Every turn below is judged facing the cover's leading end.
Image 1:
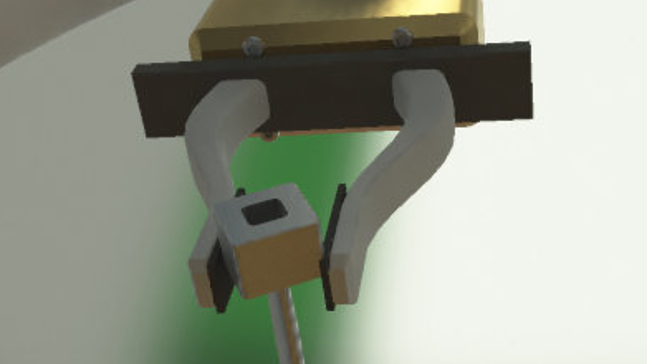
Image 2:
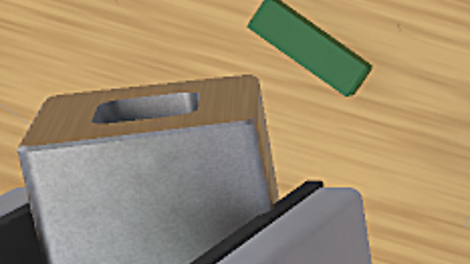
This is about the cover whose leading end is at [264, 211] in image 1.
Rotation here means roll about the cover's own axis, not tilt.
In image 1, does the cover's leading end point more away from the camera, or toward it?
Toward

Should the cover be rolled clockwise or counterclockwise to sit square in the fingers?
Clockwise

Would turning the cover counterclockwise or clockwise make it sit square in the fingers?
Clockwise
